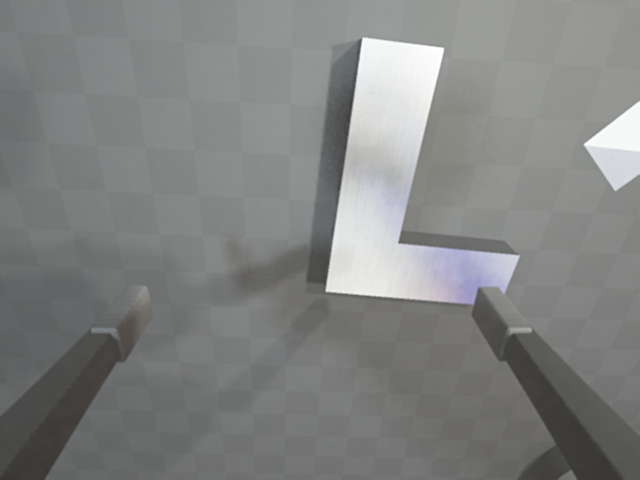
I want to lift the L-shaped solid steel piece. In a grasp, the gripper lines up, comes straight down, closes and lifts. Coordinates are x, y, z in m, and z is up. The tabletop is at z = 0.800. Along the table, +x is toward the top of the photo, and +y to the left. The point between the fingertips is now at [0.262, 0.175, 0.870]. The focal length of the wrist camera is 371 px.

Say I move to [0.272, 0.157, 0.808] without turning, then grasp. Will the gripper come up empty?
No.

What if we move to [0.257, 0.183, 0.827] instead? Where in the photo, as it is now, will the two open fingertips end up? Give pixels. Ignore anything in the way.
[174, 247] and [410, 248]

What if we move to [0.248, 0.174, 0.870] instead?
[163, 337] and [468, 337]

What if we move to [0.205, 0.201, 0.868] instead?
[112, 426] and [372, 425]

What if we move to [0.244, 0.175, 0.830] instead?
[198, 279] and [429, 279]

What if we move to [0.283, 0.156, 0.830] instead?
[235, 187] and [494, 189]

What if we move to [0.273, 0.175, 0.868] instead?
[146, 265] and [477, 265]

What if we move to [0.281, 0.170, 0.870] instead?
[156, 244] and [506, 245]
